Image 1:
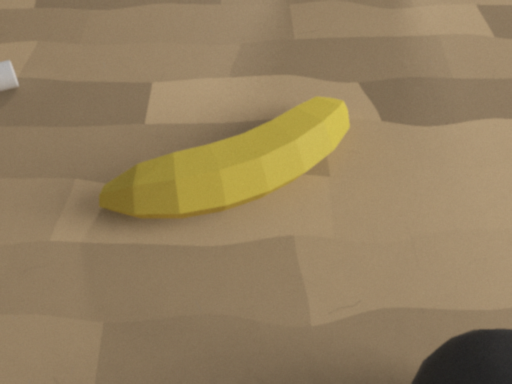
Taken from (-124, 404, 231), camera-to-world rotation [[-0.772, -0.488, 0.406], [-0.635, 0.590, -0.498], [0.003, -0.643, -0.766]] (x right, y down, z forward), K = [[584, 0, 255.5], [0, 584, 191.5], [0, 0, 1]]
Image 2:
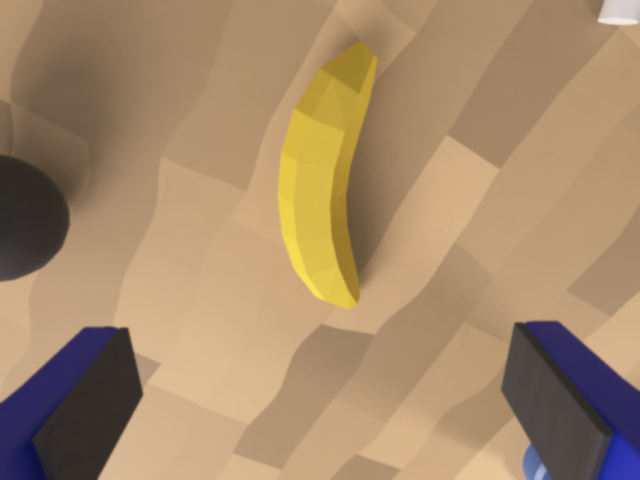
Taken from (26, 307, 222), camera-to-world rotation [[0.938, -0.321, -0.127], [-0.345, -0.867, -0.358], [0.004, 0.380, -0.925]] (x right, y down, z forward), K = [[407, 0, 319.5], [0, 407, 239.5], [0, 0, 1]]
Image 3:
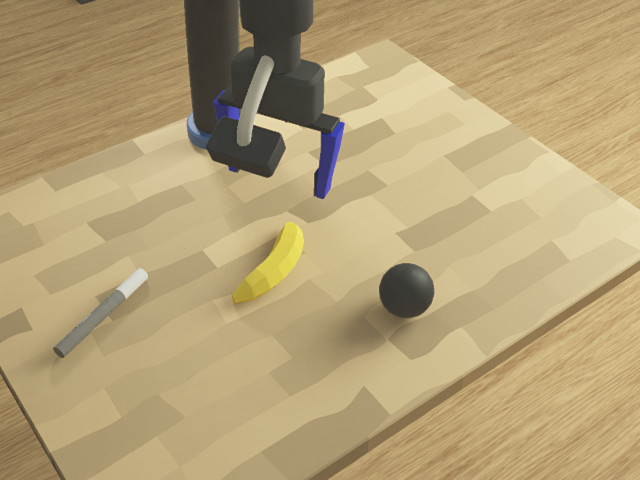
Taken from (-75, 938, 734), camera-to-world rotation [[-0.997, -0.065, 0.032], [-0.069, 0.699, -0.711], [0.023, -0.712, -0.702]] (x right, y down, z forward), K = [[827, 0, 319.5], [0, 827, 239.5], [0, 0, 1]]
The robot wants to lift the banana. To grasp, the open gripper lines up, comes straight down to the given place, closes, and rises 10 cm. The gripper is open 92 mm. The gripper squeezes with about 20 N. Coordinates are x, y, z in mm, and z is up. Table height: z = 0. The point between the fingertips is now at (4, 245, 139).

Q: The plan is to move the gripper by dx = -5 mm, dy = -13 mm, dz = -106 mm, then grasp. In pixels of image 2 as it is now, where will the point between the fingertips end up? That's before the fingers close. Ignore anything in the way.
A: (319, 245)

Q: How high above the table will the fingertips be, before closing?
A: 34 mm

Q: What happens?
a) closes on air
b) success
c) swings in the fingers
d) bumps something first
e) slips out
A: a

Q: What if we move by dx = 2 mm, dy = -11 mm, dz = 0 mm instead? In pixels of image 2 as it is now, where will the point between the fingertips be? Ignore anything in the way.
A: (344, 388)

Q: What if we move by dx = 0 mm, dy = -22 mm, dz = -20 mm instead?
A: (344, 370)
